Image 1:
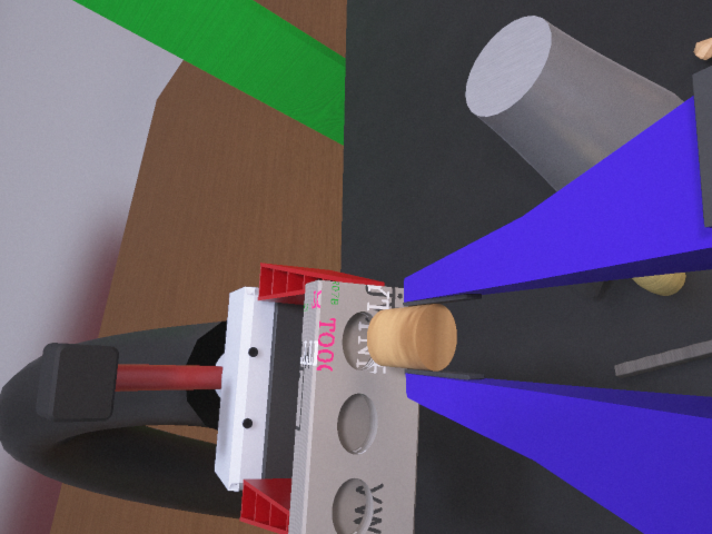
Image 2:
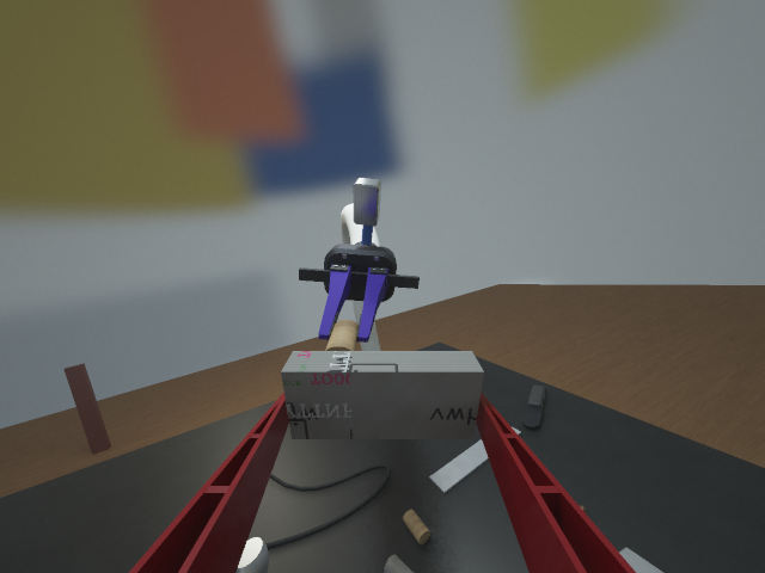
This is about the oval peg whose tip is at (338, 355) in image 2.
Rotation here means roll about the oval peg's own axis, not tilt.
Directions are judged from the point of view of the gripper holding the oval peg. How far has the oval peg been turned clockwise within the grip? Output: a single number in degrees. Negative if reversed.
4

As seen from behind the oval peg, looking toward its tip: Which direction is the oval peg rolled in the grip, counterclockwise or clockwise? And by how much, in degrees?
4 degrees clockwise
